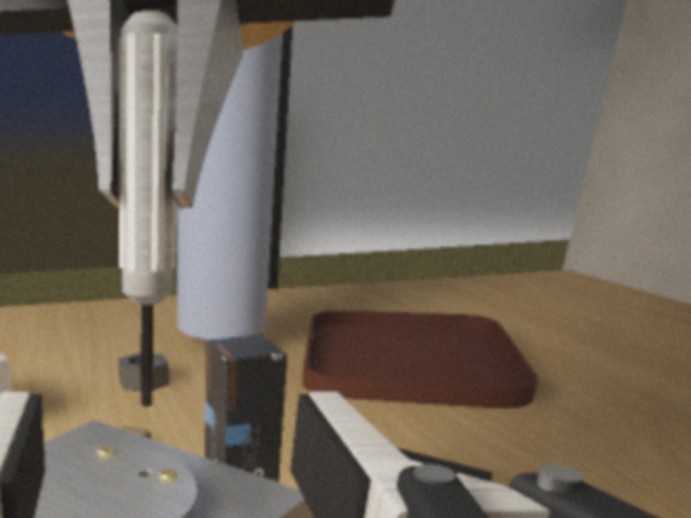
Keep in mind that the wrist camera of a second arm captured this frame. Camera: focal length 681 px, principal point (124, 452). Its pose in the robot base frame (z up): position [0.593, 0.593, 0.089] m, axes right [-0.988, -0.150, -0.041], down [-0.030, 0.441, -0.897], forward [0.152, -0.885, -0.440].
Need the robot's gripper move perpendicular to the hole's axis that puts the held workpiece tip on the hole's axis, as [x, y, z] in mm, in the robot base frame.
[0.8, 1.3, 0.0]
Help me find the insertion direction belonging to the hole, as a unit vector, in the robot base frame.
[0.00, 0.00, -1.00]
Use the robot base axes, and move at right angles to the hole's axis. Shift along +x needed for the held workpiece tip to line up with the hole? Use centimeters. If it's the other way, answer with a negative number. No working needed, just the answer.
0.08
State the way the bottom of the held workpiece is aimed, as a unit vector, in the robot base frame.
[0.03, 0.03, -1.00]
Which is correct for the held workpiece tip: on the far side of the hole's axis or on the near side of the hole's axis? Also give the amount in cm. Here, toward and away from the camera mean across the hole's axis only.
far side, 0.12 cm
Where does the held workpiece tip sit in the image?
(146, 405)
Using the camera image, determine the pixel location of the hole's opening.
(145, 473)
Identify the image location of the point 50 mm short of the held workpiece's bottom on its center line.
(147, 239)
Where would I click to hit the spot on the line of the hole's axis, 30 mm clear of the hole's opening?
(142, 387)
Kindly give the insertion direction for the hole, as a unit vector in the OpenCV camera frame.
[0.04, 0.90, 0.44]
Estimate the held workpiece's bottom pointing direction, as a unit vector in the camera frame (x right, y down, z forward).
[0.01, 0.91, 0.41]
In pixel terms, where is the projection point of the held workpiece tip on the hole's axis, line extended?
(143, 407)
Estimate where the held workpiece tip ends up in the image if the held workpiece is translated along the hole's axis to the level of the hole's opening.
(148, 471)
